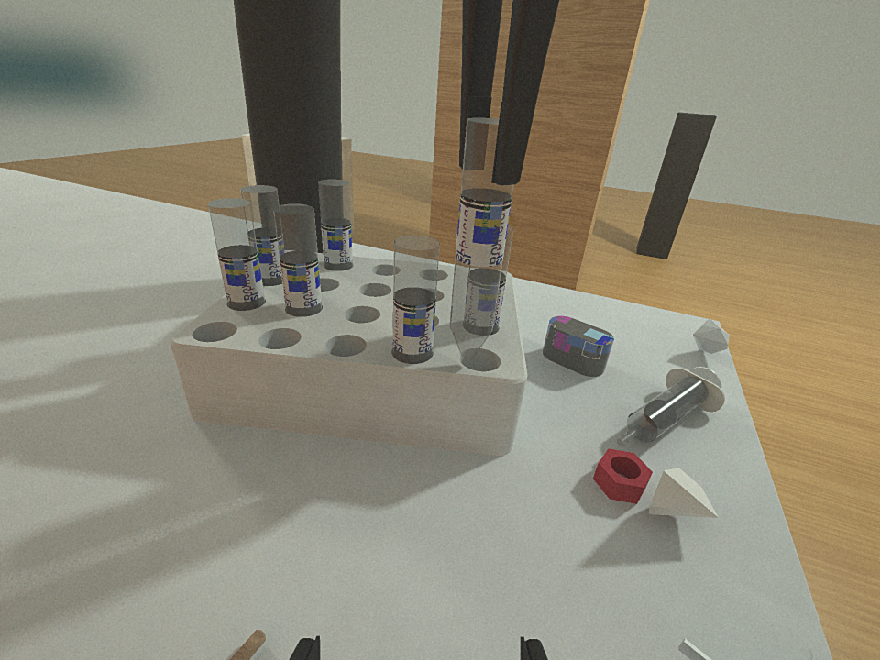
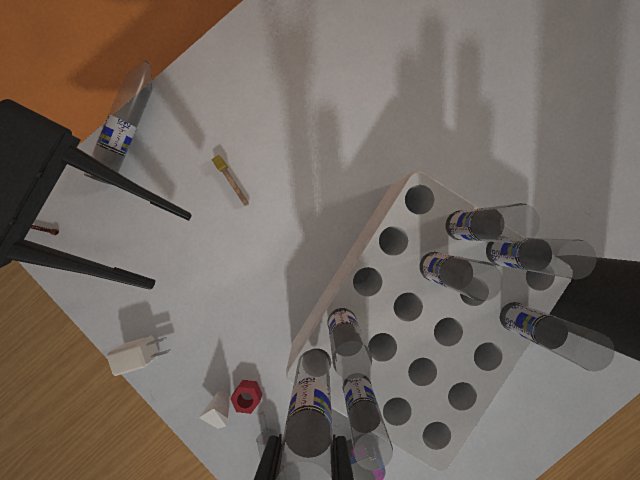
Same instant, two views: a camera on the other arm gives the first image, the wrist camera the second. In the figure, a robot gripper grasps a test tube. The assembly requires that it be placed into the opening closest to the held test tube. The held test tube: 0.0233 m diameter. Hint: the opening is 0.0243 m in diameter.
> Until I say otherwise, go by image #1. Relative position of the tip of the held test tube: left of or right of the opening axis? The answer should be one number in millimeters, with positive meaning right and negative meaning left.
-7.2
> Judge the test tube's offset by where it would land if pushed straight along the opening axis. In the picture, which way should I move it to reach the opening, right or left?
right
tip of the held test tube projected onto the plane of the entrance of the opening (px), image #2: (314, 350)
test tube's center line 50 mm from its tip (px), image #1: (476, 276)
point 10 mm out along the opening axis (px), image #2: (316, 368)
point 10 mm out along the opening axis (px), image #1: (482, 344)
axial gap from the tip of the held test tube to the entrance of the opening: 4.5 mm
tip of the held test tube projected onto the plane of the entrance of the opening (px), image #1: (466, 364)
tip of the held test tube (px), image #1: (467, 358)
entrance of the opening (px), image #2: (316, 362)
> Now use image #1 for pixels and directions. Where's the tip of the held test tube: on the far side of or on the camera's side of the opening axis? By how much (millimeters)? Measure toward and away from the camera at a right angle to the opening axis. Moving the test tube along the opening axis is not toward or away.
camera's side, 7.3 mm
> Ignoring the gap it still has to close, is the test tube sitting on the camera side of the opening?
Yes
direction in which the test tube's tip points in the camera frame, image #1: [-0.06, 0.85, 0.52]
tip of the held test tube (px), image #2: (314, 353)
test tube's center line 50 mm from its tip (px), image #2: (311, 387)
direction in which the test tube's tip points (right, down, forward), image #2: [0.01, -0.02, 1.00]
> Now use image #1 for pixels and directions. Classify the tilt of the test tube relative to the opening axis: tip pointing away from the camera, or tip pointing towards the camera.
away
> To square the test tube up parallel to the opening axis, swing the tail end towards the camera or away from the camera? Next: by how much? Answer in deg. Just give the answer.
away, 1.6°
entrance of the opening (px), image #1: (480, 359)
